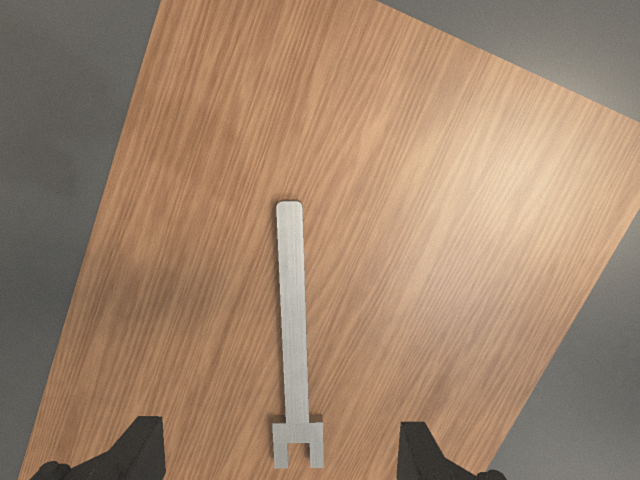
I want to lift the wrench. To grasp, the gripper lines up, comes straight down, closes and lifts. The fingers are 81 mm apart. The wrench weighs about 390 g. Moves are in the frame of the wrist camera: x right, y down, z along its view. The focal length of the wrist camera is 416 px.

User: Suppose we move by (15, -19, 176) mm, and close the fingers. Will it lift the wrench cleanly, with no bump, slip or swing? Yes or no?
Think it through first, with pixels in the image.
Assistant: Open fingertips: (269, 306) and (374, 309)
Their height above the table: 3 mm
Way in: clear.
The fingers overlap it by 8 mm from their tips.
Width at the pads: 20 mm
Once gripped, the pads press on it head-on.
Weight: about 390 g
Center of mass: (295, 353), 38 mm horizontally from the middle of where it's gripped
The pads can hold that.
Answer: Yes
